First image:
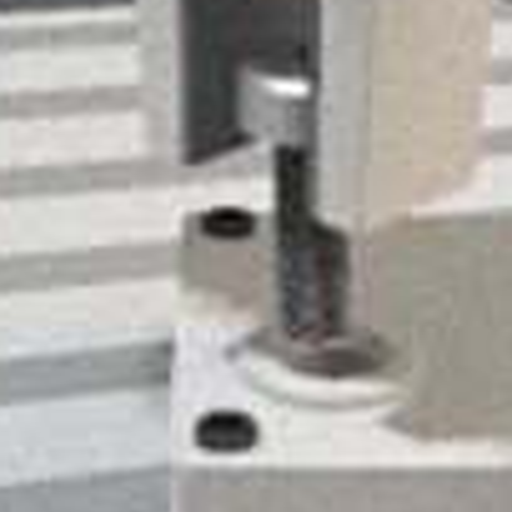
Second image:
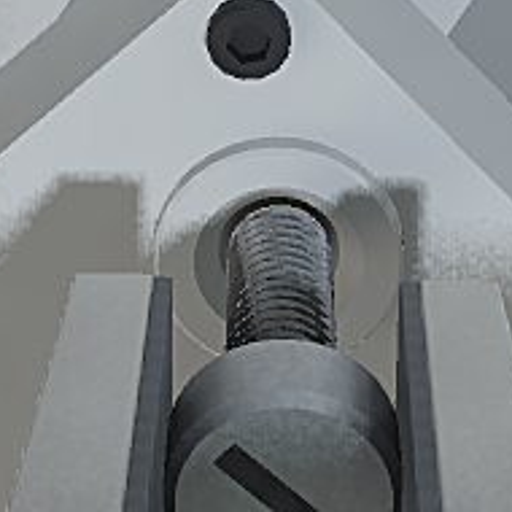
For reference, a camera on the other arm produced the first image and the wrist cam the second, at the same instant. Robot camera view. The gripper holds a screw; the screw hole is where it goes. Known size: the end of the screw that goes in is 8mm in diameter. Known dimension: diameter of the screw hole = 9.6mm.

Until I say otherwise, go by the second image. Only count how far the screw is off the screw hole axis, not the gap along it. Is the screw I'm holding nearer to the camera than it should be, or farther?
It's nearer than it should be.
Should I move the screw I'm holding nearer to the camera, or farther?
I should move it farther.
